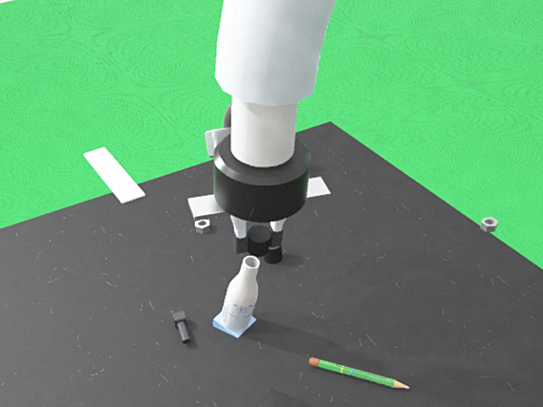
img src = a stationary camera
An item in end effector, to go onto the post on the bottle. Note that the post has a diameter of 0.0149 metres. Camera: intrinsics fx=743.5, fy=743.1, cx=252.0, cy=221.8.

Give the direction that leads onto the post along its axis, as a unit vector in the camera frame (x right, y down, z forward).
[-0.18, 0.68, 0.71]
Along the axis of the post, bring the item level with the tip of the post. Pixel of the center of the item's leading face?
(254, 259)
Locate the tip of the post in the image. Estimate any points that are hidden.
(251, 262)
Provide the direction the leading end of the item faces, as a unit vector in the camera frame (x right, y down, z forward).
[-0.08, 0.65, 0.75]
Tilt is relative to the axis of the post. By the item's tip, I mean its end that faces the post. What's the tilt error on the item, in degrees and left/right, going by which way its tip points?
6° right
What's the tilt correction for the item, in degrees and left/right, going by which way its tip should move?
6° left
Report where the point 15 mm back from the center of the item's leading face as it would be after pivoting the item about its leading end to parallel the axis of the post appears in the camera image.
(260, 237)
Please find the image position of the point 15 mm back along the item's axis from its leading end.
(259, 237)
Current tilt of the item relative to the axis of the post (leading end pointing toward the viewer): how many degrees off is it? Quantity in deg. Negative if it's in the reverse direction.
-4
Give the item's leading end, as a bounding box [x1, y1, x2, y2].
[246, 239, 268, 257]
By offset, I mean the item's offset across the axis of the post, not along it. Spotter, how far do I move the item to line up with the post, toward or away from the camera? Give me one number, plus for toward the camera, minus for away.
+3 mm
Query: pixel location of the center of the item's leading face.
(257, 248)
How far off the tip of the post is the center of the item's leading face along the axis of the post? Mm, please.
16 mm
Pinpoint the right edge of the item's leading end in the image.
(268, 250)
